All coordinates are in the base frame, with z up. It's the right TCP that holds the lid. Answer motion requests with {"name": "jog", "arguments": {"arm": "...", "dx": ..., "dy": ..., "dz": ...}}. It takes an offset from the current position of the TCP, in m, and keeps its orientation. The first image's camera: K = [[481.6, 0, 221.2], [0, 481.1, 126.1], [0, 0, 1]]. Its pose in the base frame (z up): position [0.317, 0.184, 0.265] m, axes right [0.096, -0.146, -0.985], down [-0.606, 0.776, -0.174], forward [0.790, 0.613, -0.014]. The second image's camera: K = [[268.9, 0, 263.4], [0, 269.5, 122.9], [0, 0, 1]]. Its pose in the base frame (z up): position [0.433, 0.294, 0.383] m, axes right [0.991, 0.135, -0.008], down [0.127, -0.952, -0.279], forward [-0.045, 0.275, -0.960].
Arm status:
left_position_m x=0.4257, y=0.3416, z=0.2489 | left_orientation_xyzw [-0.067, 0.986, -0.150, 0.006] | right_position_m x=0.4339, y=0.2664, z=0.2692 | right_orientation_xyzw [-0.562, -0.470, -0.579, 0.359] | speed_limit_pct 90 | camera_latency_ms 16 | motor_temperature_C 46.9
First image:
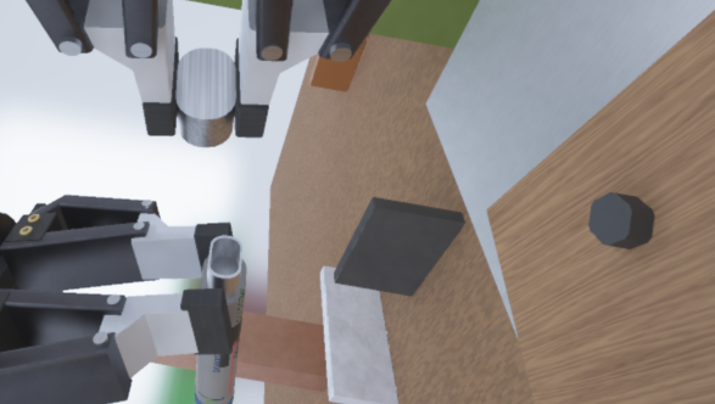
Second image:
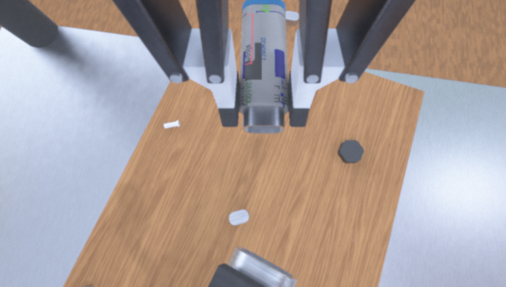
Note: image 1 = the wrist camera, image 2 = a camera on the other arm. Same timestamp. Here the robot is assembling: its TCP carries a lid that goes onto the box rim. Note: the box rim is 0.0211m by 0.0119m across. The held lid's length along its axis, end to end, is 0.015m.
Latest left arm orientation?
[-0.067, 0.986, -0.150, 0.006]
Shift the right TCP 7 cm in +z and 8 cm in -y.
{"name": "jog", "arguments": {"arm": "right", "dx": 0.0000, "dy": -0.0800, "dz": 0.0700}}
